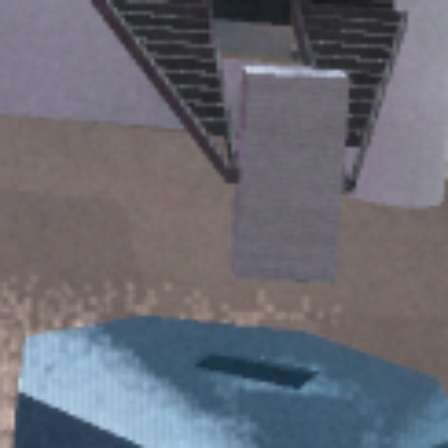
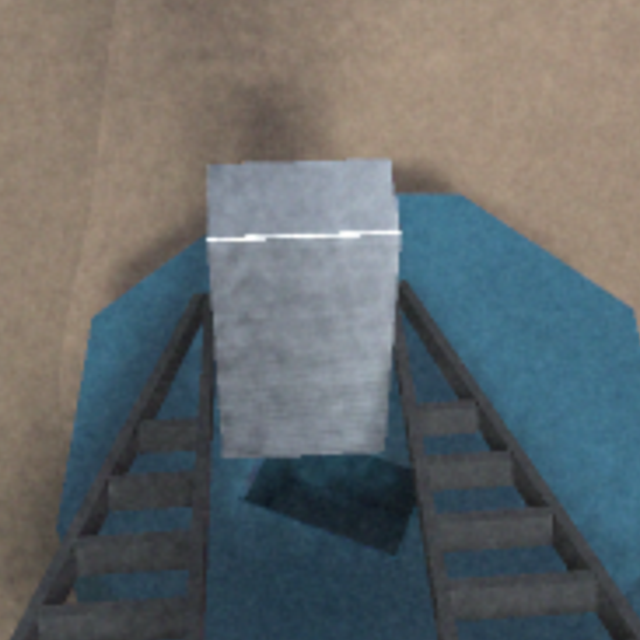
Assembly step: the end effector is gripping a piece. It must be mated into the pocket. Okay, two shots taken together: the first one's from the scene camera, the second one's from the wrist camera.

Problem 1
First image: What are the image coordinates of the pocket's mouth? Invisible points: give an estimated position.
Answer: (253, 368)
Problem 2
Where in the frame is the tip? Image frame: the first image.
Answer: (282, 274)
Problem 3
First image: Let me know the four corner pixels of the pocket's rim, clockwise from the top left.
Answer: (191, 364), (212, 349), (315, 372), (296, 388)
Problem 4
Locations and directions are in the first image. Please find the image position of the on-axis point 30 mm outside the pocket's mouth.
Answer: (265, 252)
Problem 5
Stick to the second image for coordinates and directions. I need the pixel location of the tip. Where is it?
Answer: (301, 417)
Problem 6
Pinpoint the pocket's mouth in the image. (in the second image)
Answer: (336, 483)
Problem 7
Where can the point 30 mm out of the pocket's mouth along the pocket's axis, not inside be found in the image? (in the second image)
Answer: (332, 379)
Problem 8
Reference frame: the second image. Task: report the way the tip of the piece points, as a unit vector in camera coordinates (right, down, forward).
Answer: [0.00, 0.78, 0.63]
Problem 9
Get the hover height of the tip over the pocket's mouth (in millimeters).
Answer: 24.1
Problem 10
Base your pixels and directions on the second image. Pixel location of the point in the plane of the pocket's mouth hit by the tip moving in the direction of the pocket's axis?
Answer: (307, 499)
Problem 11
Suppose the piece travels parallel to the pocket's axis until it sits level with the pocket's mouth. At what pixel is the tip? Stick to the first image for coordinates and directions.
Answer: (272, 366)
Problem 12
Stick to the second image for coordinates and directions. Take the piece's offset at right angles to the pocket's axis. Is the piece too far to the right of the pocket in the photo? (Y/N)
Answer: N
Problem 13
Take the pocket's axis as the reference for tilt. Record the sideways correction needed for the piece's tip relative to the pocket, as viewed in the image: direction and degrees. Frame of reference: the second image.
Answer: Right, 2°
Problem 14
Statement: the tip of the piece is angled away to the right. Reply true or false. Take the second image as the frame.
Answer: false
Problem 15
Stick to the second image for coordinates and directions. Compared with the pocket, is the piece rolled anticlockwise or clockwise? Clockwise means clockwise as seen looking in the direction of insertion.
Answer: Anticlockwise
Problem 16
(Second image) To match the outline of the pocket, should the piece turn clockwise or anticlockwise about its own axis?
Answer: Clockwise
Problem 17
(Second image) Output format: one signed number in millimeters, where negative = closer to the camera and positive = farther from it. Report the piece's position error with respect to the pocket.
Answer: -2.7
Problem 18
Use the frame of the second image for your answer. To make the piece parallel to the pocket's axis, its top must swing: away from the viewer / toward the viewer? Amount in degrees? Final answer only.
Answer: 1 deg away
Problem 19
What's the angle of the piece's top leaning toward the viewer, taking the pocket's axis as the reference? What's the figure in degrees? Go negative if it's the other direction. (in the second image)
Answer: 1
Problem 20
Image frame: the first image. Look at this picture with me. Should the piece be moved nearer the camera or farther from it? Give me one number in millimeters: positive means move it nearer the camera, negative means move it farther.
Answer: +3.4 mm
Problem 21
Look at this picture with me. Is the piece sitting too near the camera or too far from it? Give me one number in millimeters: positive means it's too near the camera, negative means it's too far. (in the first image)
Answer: -3.4 mm
